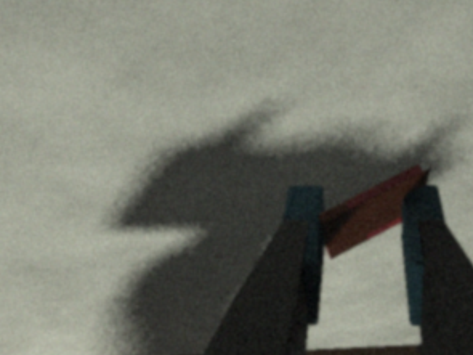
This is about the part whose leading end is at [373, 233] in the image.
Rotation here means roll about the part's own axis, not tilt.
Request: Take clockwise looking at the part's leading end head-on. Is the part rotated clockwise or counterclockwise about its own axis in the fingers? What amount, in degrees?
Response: Clockwise, 28°
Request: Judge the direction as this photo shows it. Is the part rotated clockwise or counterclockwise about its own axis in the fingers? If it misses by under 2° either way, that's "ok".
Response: Counterclockwise
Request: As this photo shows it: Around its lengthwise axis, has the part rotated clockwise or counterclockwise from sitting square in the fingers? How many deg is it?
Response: Counterclockwise, 28°
